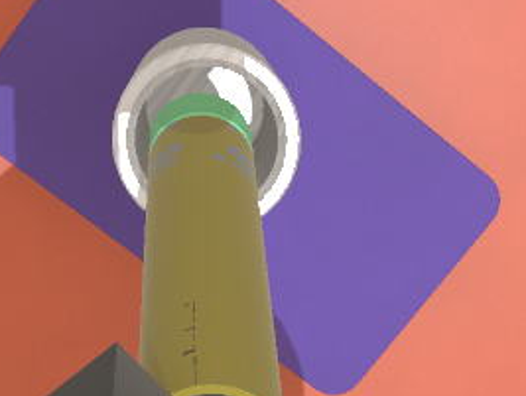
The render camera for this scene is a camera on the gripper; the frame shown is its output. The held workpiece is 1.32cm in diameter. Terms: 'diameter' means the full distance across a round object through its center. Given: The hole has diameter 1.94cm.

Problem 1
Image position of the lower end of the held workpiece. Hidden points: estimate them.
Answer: (200, 139)
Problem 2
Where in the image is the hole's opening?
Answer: (206, 141)
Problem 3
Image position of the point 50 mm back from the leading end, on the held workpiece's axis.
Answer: (207, 328)
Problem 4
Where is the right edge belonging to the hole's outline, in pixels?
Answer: (278, 141)
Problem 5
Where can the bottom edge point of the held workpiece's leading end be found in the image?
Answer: (201, 179)
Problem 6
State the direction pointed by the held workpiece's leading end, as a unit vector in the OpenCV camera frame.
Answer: [-0.06, -0.55, 0.83]
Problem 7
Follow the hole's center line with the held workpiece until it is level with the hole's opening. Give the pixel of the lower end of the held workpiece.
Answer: (200, 133)
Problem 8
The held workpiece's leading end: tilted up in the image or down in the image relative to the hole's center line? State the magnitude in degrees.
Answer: up, 15°
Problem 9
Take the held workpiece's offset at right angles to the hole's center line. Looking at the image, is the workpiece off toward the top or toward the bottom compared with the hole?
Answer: It's off toward the top of the image.
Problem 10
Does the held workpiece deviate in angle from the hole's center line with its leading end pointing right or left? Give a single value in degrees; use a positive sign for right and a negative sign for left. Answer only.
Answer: 0
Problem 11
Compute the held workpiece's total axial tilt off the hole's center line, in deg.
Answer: 15°
